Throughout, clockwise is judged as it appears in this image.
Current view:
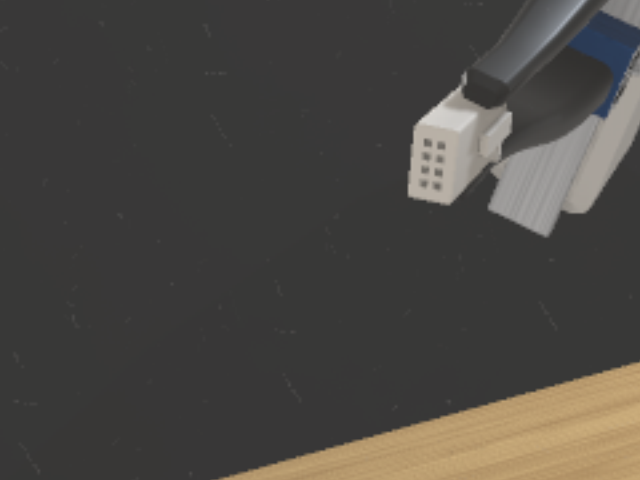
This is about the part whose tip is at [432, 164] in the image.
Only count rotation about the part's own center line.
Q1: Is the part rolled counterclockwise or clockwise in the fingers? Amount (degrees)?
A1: counterclockwise, 15°

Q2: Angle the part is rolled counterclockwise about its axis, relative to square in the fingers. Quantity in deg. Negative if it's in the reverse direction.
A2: 15

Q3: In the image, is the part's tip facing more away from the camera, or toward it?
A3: toward
